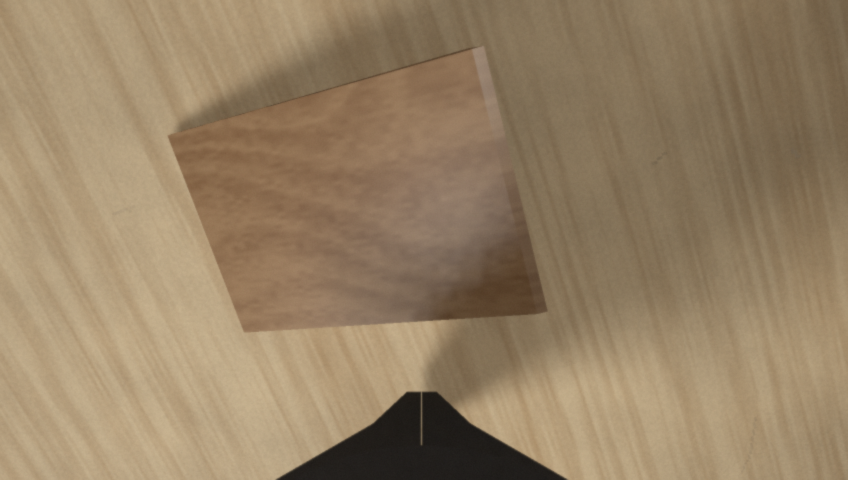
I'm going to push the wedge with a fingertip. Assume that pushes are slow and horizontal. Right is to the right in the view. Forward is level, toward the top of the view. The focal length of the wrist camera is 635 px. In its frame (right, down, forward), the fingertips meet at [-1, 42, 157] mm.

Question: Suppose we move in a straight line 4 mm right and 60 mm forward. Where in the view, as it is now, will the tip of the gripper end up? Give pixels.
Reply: [439, 173]

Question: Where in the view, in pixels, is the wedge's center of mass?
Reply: [388, 196]

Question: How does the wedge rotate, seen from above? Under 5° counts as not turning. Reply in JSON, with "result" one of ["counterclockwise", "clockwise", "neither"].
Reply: {"result": "counterclockwise"}

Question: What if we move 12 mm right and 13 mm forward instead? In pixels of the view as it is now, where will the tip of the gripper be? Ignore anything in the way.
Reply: [472, 362]

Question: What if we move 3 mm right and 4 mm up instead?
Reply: [436, 420]
